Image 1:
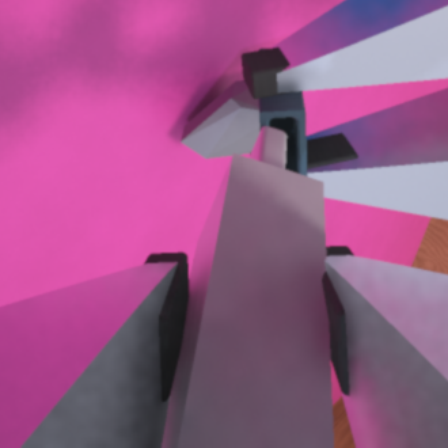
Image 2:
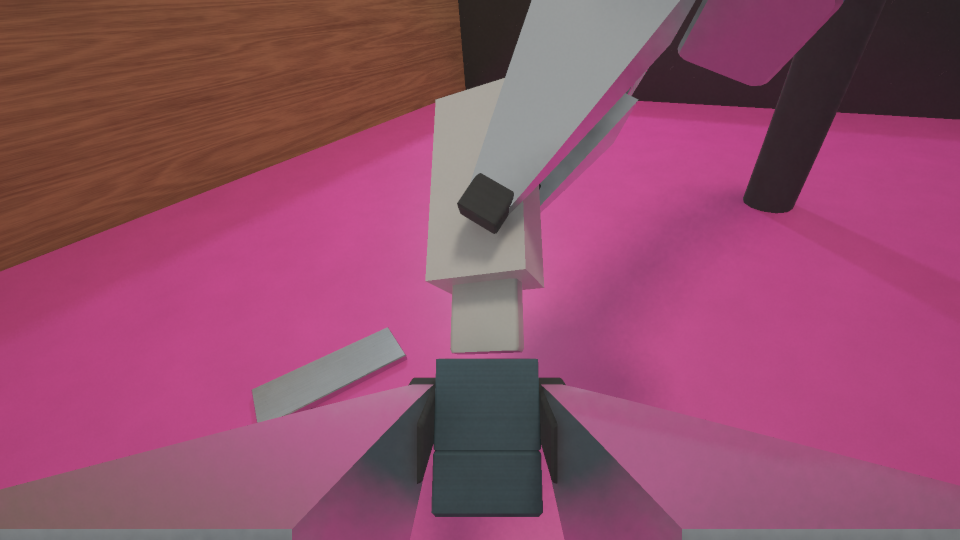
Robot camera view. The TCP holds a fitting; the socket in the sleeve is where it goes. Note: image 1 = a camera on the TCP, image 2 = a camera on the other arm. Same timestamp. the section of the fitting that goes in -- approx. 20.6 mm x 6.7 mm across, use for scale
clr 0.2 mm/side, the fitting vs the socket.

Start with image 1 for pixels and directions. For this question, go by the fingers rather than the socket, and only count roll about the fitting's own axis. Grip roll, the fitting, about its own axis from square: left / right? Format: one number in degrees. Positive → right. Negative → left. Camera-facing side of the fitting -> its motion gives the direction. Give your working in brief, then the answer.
Across its tip, its midline runs from (251, 153) to (274, 160)
Square in the fingers, that would run from (250, 156) to (274, 157)
So it's rolled about 20° right
Answer: +20
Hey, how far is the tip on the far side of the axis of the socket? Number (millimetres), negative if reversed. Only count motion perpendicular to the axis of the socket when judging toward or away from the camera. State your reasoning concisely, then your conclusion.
Image 1: tip at (262, 156), socket at (284, 151)
Image 2: tip at (486, 352), socket at (487, 358)
Let g be the gap along the axis, d the offset away from image 1's camera, and s the offset to the right in image 1
s ≈ -5.7 mm
In image 1 it looks 1.0 mm out along the axis: 0.64 g + 0.77 d + 0.03 s = 1.0
In image 2 it looks 1.7 mm out along the axis: 1.0 g - 0.01 s = 1.7
Solving: g = 1.6 mm, d = 0.2 mm
Answer: +0.2
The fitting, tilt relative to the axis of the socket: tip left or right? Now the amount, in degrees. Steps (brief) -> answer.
Tip at (262, 156)
50 mm back along its center line: (241, 342)
If it were straight, that would be at (266, 343)
The difference has a component of 25.1 px left
At about 5.7 px/mm, that's 25.1 / 5.7 = 4.4 mm
Its rear end leans asin(4.4 / 50) = 5° that way, so its tip points right
Answer: right, 5°
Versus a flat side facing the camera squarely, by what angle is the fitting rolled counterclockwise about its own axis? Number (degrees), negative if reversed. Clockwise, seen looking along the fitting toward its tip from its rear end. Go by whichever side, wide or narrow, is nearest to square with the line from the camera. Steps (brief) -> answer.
Across its tip, its midline runs from (251, 153) to (274, 160)
Square to the camera, that would run from (250, 155) to (274, 158)
So it's rolled about 14° clockwise
Answer: -14
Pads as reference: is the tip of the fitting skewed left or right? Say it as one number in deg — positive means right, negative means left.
+8
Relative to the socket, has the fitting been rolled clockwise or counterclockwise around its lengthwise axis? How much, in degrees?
clockwise, 22°
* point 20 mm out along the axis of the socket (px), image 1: (288, 208)
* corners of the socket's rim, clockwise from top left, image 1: (268, 119), (296, 117), (298, 181), (272, 182)
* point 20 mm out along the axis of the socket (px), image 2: (487, 284)
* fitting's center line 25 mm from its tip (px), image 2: (486, 267)
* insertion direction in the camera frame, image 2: [0.00, 0.97, -0.25]
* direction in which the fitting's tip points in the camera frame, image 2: [0.00, 0.94, -0.33]
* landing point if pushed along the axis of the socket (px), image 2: (486, 358)
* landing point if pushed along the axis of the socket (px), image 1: (262, 152)
